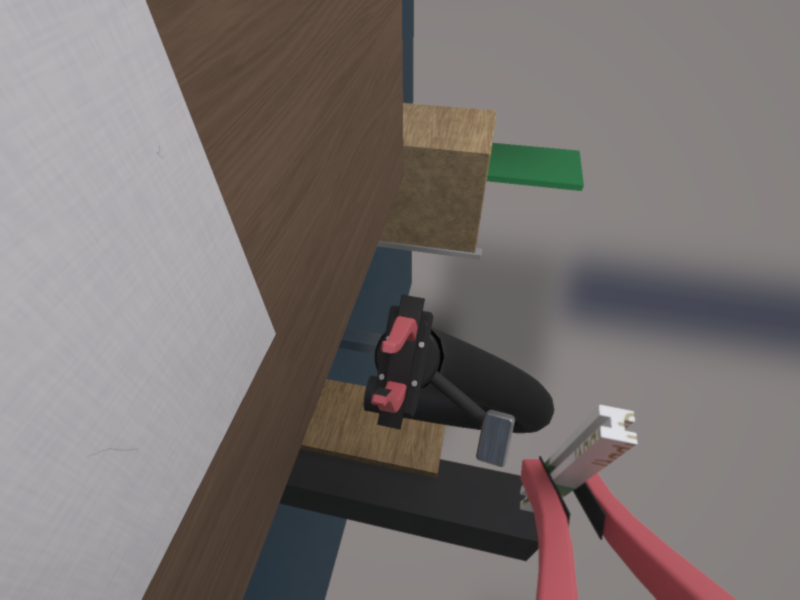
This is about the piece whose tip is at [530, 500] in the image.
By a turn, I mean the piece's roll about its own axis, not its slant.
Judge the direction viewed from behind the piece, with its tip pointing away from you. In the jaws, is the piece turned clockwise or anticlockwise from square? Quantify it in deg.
Clockwise, 11°
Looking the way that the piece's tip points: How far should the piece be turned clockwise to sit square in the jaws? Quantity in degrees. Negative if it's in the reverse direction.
-11
